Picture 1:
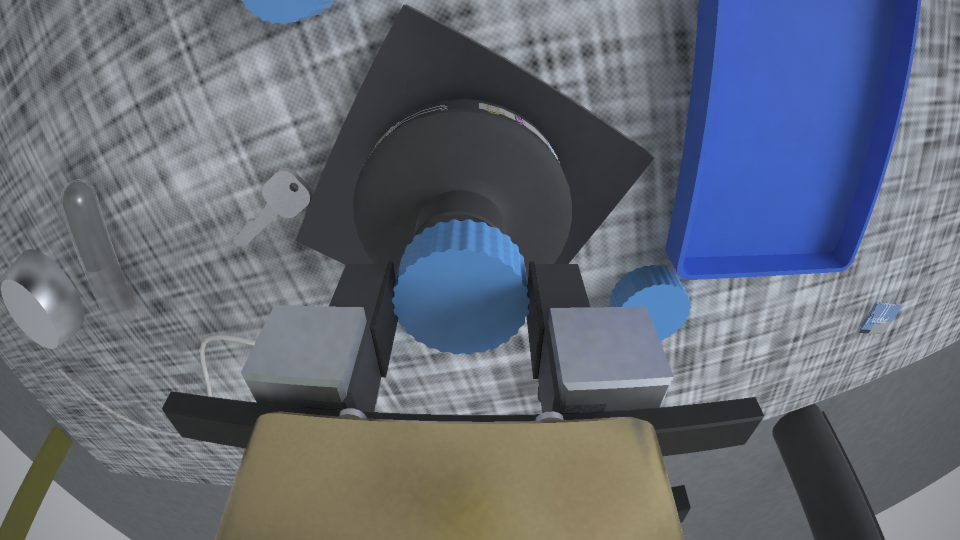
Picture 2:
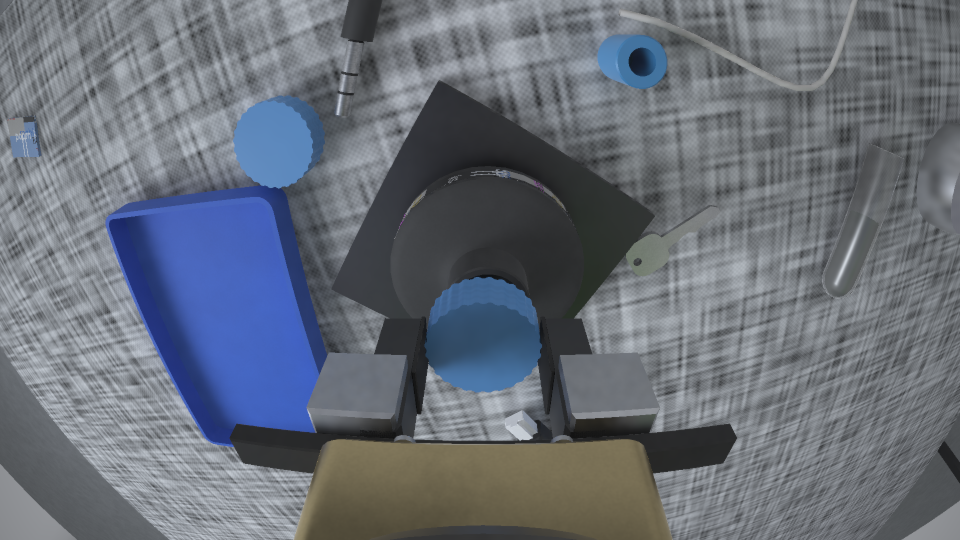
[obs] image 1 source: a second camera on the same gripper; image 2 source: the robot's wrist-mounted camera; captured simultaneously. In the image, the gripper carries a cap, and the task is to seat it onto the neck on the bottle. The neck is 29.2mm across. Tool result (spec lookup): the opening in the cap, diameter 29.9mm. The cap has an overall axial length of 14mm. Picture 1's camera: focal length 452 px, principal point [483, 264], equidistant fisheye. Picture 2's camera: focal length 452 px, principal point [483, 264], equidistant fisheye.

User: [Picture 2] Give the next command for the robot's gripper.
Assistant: Shift the cap 1.6 mm right and 0.5 mm towards the camera. Then slide it straight on.
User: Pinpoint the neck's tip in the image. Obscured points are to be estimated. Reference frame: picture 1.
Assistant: [458, 255]
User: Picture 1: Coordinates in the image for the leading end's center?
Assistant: [462, 274]
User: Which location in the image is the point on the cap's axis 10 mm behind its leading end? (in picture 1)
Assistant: [461, 296]
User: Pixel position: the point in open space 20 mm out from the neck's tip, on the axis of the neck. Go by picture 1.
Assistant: [455, 297]
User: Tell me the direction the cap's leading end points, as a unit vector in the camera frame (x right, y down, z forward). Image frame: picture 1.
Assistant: [0.00, -0.57, 0.82]
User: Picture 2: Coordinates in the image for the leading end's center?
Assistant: [483, 323]
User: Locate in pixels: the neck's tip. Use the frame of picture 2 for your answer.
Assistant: [487, 304]
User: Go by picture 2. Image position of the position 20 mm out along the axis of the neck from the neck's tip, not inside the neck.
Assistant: [488, 340]
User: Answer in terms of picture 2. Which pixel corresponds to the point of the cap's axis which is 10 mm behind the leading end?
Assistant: [483, 342]
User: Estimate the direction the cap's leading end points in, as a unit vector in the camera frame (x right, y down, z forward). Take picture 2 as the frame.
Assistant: [0.00, -0.48, 0.88]
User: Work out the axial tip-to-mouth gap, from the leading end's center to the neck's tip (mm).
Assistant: 10.4
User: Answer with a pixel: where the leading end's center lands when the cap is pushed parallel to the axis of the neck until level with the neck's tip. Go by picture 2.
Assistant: [483, 305]
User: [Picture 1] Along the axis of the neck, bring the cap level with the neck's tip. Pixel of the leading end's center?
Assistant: [463, 253]
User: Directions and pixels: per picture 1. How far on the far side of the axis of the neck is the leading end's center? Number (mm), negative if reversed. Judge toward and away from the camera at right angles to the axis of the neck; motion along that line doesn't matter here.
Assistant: -0.7
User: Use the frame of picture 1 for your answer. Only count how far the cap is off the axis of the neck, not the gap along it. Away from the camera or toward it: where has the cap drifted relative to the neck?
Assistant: Toward it
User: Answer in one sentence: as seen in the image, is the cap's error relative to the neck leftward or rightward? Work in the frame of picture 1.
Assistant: Its error is rightward.
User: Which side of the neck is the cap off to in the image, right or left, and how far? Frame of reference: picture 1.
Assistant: Right, 1.5 mm
